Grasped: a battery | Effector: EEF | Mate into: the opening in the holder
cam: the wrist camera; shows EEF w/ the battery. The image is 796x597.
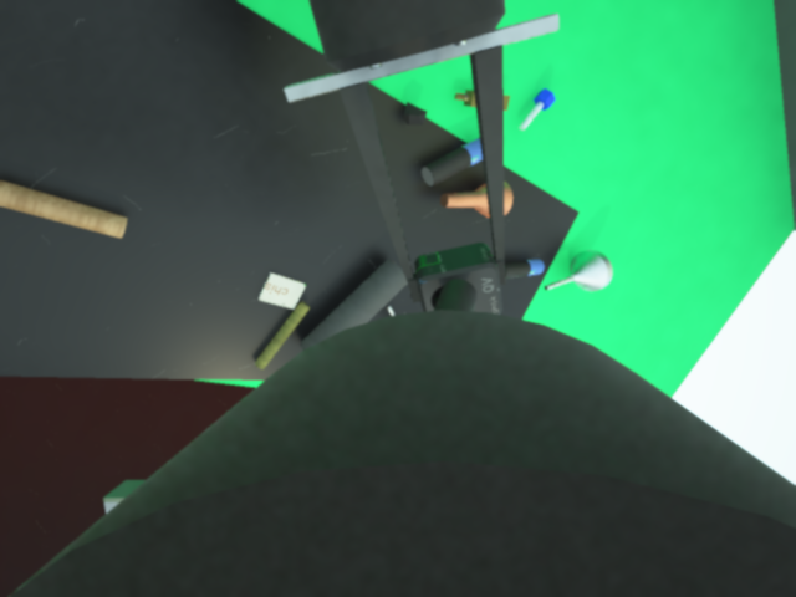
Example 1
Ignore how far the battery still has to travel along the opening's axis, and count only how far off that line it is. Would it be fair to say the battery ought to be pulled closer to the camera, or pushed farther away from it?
pushed
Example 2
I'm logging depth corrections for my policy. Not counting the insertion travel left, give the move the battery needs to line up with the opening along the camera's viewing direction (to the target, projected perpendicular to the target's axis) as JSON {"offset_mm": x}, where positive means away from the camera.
{"offset_mm": 5.8}
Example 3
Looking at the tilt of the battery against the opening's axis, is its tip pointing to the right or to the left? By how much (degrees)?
Right, 19°
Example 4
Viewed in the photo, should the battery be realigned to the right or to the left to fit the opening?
Left
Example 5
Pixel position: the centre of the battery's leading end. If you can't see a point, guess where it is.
[459, 293]
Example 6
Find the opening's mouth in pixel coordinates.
[448, 299]
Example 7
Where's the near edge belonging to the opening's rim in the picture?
[445, 285]
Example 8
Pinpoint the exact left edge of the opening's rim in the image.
[431, 304]
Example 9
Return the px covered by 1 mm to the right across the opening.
1.9
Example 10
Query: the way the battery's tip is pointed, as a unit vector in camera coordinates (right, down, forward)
[0.30, -0.57, 0.76]
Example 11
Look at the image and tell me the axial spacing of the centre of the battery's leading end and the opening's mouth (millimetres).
5.3 mm
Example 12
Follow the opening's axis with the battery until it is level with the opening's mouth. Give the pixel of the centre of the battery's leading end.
[458, 288]
